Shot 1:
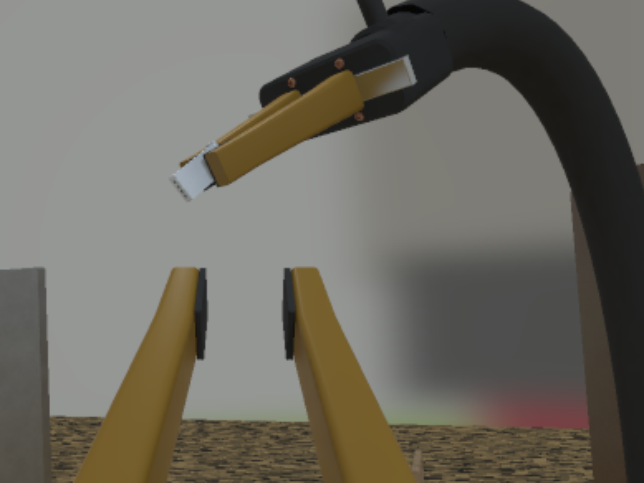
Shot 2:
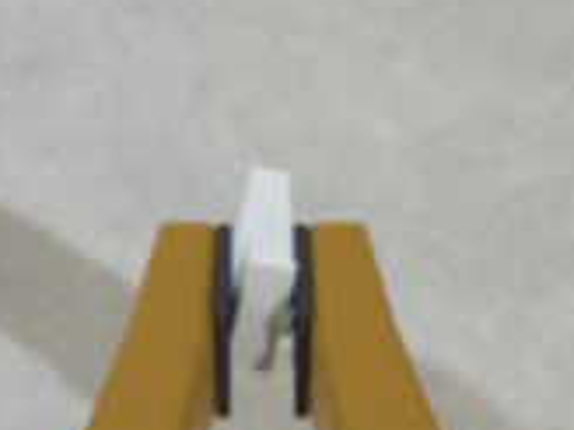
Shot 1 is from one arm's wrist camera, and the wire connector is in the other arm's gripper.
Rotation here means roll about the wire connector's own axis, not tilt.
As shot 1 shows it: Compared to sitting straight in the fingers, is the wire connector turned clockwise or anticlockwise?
anticlockwise
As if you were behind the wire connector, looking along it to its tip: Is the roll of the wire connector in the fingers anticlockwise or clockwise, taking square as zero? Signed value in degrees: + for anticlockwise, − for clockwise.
-12
